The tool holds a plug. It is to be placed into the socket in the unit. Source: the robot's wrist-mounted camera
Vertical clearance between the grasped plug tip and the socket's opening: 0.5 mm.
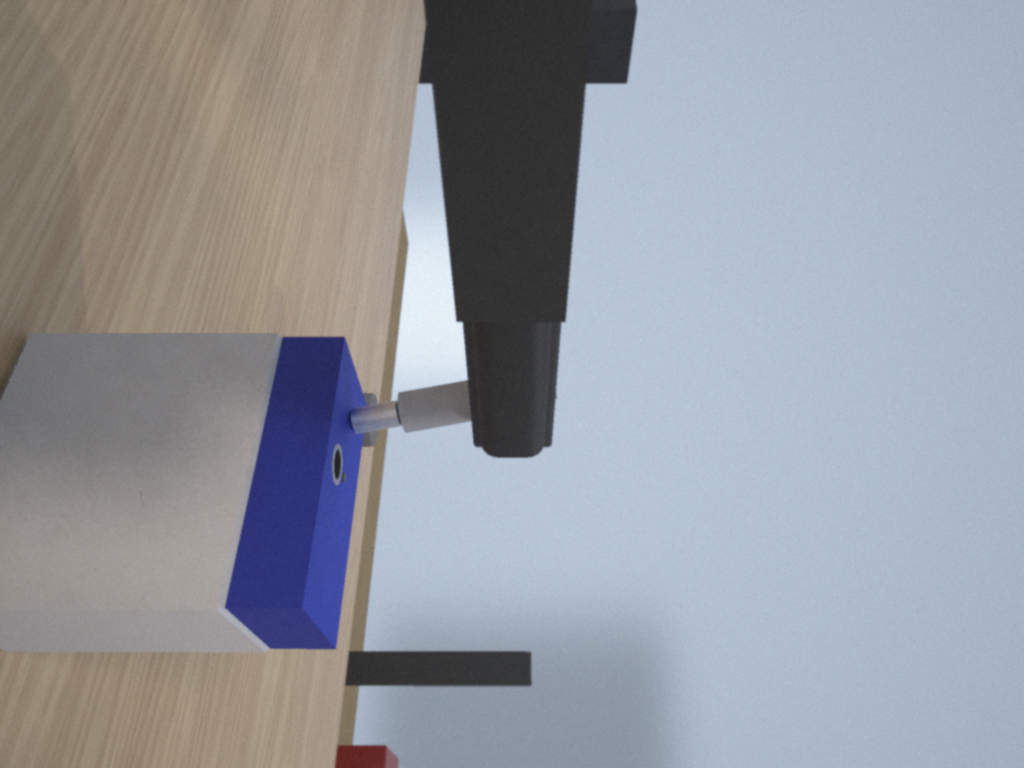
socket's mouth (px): (337, 464)
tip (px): (351, 421)
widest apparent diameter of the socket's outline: 31 px
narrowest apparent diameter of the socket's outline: 7 px
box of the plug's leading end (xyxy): [348, 412, 353, 430]
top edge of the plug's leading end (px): (349, 412)
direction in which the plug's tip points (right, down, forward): [-0.98, 0.18, 0.03]
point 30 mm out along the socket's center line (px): (491, 464)
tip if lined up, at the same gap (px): (339, 464)
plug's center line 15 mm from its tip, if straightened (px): (422, 421)
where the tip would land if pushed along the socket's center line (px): (348, 421)
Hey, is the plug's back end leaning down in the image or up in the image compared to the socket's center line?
up
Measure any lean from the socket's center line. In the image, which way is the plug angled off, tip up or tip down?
Tip down
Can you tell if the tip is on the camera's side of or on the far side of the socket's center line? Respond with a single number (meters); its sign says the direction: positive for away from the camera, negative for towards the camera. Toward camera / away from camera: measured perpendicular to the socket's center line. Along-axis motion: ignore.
0.009
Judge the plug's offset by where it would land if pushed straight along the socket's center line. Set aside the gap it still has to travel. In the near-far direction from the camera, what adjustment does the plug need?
Move it nearer the camera.
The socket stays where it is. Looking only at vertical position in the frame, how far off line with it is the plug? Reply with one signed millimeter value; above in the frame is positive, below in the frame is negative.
+9 mm
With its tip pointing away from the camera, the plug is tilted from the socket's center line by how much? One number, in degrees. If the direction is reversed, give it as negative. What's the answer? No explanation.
2
